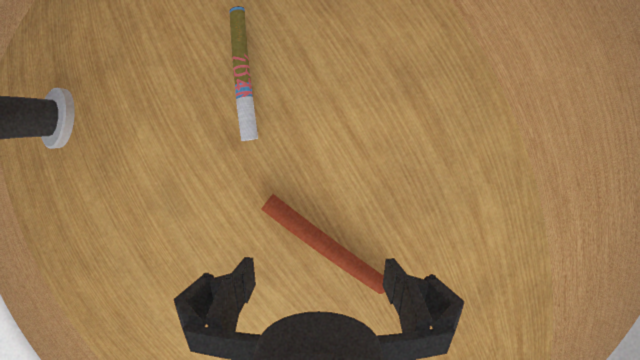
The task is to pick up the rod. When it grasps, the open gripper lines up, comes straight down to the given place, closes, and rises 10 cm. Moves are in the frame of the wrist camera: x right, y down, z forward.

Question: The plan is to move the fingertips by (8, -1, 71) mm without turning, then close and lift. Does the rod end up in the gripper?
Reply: Yes
